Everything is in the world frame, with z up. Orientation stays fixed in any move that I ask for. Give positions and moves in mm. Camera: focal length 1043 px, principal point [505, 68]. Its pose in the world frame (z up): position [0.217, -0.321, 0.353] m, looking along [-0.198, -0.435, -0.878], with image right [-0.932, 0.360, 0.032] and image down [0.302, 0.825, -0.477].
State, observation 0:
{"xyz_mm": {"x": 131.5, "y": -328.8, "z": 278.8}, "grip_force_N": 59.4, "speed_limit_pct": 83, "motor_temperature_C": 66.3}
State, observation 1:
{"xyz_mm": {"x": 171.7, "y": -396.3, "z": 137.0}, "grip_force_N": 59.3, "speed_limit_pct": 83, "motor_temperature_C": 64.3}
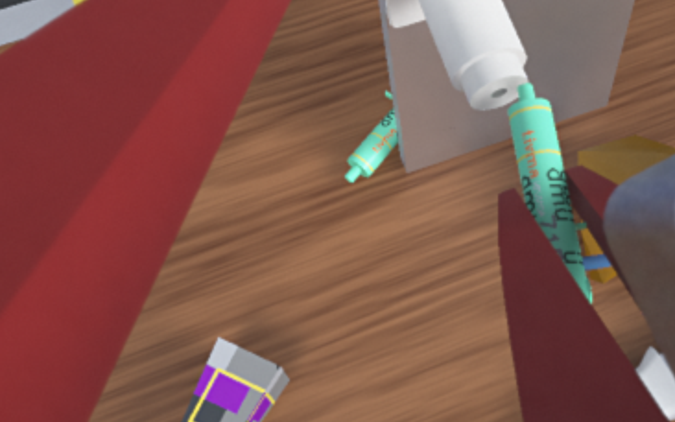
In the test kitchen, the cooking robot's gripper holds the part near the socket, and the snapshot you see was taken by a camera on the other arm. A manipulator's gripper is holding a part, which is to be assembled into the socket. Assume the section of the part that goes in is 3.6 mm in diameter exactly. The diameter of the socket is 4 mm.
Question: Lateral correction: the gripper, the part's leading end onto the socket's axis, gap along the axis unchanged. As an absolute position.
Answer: {"x": 177.1, "y": -396.3, "z": 133.8}
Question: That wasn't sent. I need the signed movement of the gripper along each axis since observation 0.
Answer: {"x": 40.2, "y": -67.5, "z": -141.8}
